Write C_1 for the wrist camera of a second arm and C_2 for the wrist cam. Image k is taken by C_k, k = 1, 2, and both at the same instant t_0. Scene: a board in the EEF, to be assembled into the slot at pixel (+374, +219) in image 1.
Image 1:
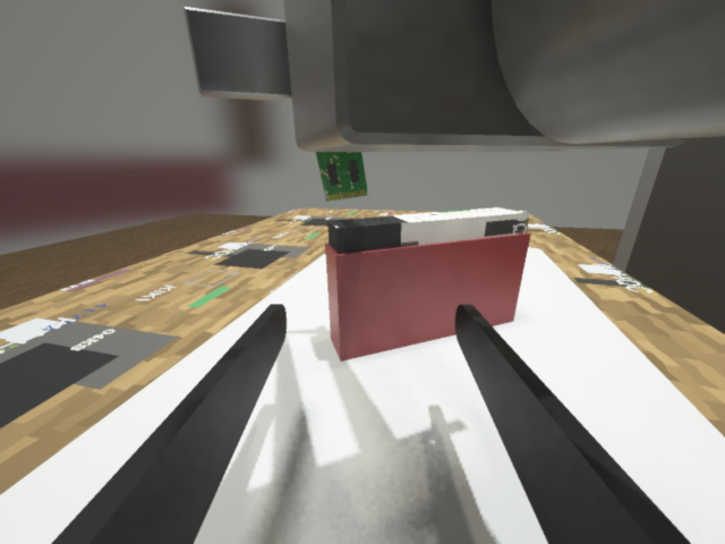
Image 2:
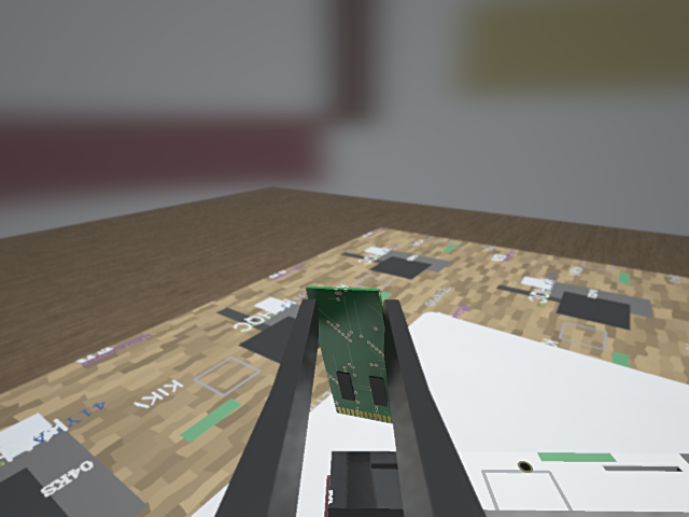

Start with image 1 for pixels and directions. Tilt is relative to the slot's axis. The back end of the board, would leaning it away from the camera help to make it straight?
Yes
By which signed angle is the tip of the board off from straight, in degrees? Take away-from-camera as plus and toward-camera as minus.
+6°
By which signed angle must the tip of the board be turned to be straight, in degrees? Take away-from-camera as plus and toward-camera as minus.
-6°
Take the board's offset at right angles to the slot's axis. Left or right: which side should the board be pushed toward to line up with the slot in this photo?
right
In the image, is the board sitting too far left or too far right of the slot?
Left
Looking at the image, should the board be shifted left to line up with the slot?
No
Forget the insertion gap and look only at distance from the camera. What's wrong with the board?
Too far from the camera.
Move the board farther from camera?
No
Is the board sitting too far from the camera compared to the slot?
Yes
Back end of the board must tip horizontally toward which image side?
Right
